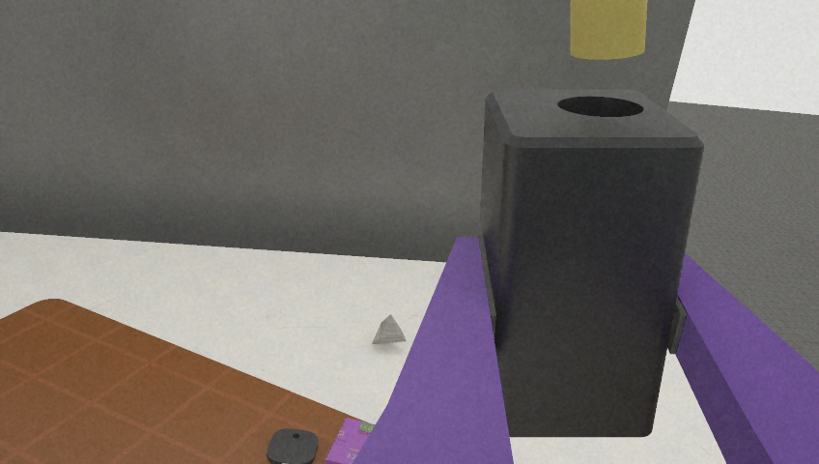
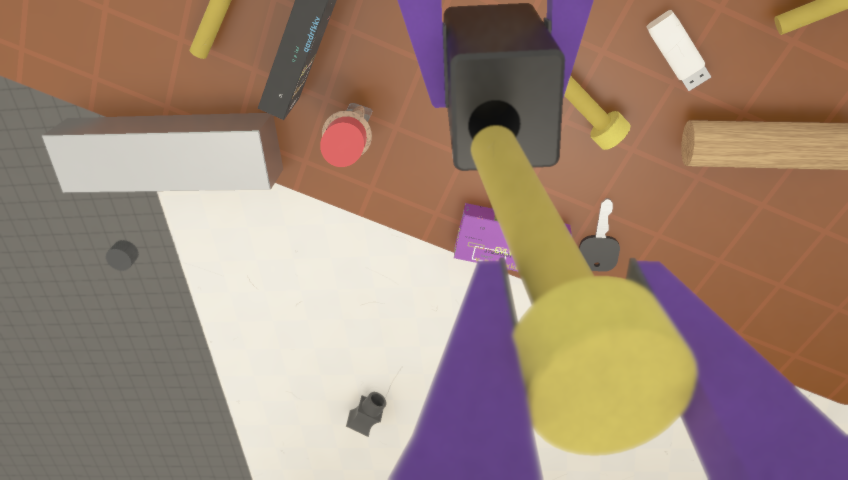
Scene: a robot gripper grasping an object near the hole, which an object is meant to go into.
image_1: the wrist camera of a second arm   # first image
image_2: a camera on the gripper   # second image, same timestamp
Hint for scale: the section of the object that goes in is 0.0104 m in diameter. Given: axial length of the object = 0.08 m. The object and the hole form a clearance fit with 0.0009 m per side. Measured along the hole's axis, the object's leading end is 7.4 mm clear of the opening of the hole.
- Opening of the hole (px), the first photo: x=600, y=106
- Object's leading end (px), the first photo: x=606, y=51
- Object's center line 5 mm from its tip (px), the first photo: x=607, y=16
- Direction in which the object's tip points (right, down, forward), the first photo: [0.09, 0.90, 0.42]
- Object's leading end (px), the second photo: x=494, y=147
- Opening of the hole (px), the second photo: x=494, y=125
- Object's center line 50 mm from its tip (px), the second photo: x=551, y=267
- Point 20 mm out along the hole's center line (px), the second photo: x=503, y=161
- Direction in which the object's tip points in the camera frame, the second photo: [-0.10, -0.49, 0.87]
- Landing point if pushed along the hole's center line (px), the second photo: x=490, y=135
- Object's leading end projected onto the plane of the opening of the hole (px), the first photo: x=601, y=102
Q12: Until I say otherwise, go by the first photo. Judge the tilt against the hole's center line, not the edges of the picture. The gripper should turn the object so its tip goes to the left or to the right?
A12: So the tip goes to the left.
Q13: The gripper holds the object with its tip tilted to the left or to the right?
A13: The tip is tilted to the right.
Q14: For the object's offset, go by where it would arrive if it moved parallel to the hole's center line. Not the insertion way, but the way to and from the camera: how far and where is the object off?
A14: 3 mm too far from the camera
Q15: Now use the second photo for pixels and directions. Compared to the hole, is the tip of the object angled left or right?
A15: Left.
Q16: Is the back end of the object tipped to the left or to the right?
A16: right
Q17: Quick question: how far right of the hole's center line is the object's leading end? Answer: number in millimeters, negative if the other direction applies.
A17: -1
